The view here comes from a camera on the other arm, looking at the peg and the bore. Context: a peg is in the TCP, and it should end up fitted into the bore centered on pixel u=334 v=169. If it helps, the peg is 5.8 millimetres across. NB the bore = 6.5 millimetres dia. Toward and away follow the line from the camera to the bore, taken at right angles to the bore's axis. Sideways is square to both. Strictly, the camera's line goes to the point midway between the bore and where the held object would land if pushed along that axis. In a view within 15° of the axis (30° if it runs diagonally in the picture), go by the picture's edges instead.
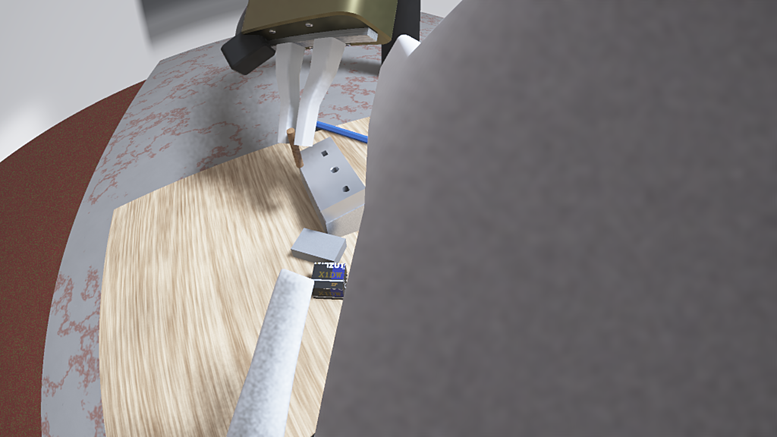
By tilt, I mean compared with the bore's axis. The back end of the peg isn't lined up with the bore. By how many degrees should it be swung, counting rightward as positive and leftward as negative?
-8°

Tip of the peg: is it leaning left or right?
Left.

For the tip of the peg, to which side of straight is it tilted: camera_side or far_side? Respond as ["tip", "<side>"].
["tip", "far_side"]

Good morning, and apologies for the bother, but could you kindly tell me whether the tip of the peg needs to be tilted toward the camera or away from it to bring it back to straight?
Toward

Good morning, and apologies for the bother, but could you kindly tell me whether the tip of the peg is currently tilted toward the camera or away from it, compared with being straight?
Away

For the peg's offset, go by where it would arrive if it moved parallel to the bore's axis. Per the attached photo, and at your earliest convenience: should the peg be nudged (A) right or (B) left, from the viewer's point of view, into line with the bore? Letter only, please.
A
